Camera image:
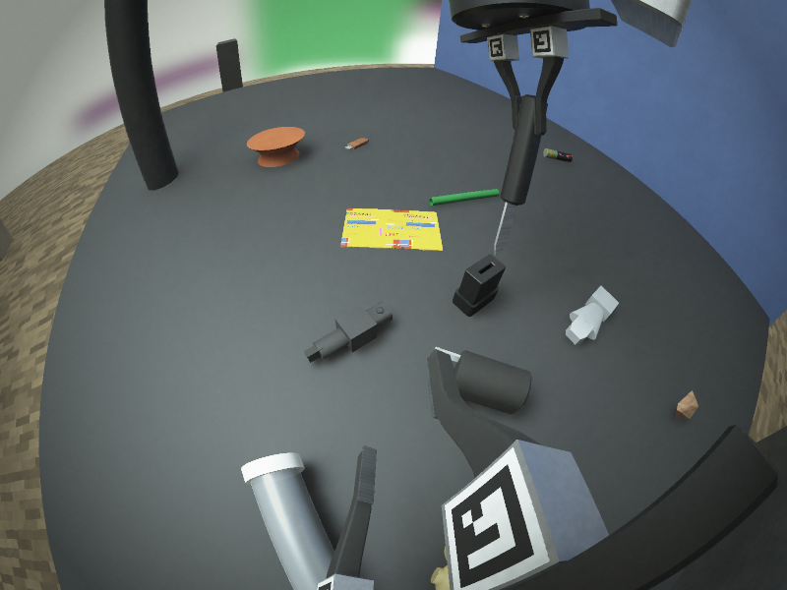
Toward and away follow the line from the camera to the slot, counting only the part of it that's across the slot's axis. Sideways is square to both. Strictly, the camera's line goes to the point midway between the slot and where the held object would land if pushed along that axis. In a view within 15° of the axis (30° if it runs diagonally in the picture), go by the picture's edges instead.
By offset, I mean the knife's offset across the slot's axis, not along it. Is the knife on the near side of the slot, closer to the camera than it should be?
No
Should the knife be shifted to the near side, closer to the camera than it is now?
Yes
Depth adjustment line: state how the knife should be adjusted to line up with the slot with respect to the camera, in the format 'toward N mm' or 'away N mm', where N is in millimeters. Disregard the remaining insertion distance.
toward 7.1 mm
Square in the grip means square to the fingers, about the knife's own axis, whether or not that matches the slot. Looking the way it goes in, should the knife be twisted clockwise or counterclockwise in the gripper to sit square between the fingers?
It should be twisted clockwise in the gripper.
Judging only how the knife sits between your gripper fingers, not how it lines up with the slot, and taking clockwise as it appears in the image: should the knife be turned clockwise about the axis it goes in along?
Yes
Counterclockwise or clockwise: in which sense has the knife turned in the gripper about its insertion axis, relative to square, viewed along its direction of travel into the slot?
Counterclockwise
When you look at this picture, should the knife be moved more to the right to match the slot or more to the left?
left
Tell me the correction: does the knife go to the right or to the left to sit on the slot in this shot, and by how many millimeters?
To the left, 3.4 millimeters
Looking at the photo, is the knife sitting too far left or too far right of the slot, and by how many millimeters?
Too far right, 3.4 mm
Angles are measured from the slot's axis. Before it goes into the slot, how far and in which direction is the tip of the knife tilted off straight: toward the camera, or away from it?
19° toward the camera
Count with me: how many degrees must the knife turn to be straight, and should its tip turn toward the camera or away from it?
19 degrees, away from the camera.
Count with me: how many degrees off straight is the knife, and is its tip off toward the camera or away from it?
19 degrees, toward the camera.
